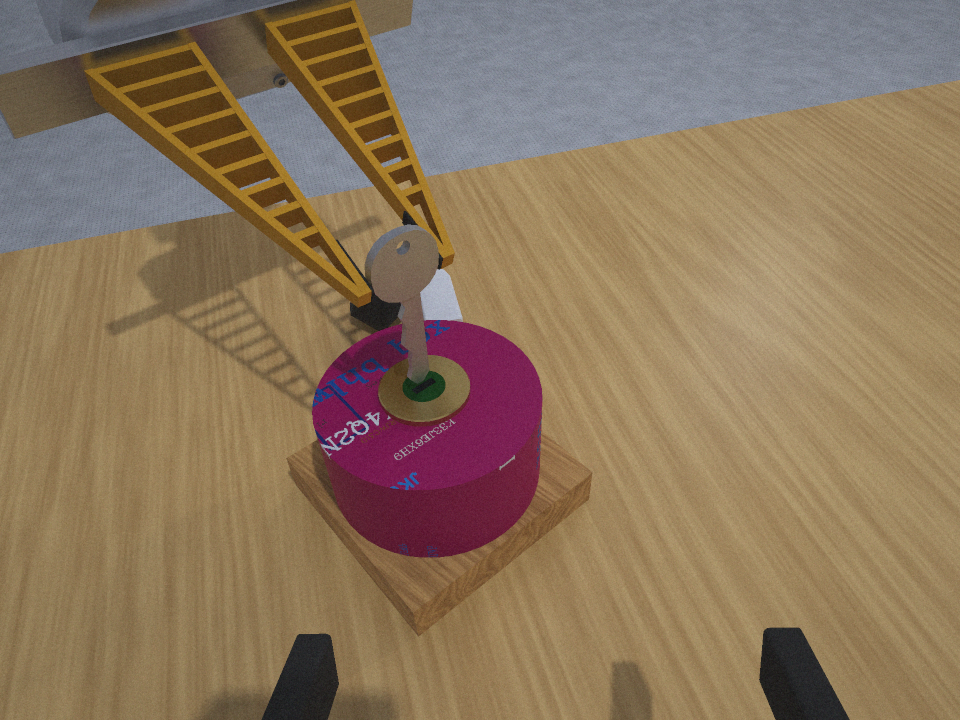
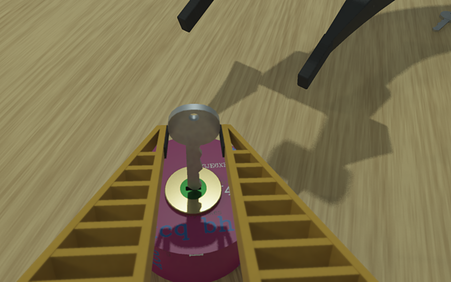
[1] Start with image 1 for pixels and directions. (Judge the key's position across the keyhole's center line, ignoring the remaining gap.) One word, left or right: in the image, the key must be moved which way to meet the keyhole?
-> right
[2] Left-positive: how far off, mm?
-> 1.4 mm
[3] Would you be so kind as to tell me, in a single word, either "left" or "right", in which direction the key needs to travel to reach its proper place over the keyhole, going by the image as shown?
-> right
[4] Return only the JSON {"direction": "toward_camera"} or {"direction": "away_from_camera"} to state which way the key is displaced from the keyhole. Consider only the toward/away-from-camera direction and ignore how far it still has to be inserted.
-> {"direction": "away_from_camera"}
